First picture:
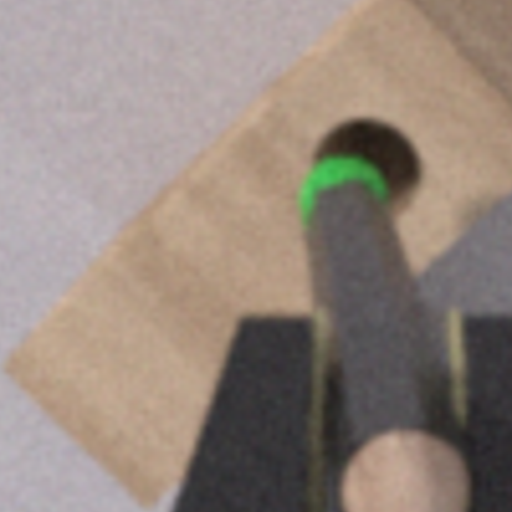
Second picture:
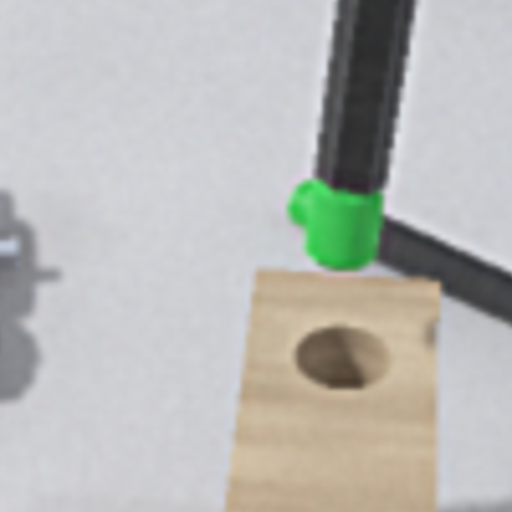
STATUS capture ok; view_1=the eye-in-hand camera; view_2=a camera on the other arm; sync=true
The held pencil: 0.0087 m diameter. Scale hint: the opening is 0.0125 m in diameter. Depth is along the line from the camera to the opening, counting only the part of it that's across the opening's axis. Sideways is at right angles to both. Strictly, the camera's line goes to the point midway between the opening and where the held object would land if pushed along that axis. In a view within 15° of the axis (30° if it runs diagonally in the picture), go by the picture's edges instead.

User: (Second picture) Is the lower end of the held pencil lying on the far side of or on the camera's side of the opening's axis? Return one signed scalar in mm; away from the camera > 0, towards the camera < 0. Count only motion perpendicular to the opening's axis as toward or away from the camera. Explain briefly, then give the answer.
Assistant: The second picture: leading end at (338, 260), opening at (343, 357)
The first picture: leading end at (342, 197), opening at (366, 172)
Let g be the gap along the axis, d the offset away from the second picture's camera, and s the offset to the right in the second picture
s ≈ -1.3 mm
In the second picture it looks 11.4 mm out along the axis: 0.77 g + 0.64 d = 11.4
In the first picture it looks 3.5 mm out along the axis: 0.36 g - 0.89 d + 0.26 s = 3.5
Solving: g = 13.8 mm, d = 1.3 mm
Answer: 1.3
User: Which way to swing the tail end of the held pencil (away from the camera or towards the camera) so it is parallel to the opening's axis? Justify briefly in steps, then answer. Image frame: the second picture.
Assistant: Leading end at (338, 260)
20 mm back along its center line: (363, 94)
If it were straight, that would be at (346, 111)
The difference has a component of 24.5 px away from the camera
At about 4.89 px/mm, that's 24.5 / 4.89 = 5.0 mm
Its tail end leans asin(5.0 / 20) = 14° that way, so its leading end points towards the camera
Answer: Towards
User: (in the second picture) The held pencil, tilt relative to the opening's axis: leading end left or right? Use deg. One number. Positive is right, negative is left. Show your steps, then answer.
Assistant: Leading end at (338, 260)
20 mm back along its center line: (363, 94)
If it were straight, that would be at (346, 111)
The difference has a component of 15.1 px right
At about 8.93 px/mm, that's 15.1 / 8.93 = 1.7 mm
Its tail end leans asin(1.7 / 20) = 5° that way, so its leading end points left
Answer: -5
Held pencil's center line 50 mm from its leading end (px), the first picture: (373, 340)
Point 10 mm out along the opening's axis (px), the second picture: (347, 293)
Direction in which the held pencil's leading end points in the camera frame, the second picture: [-0.16, 0.81, 0.57]
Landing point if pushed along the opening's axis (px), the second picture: (332, 349)
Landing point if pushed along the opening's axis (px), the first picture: (366, 155)
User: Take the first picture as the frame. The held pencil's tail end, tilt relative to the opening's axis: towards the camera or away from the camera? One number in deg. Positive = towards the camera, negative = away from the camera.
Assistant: 13
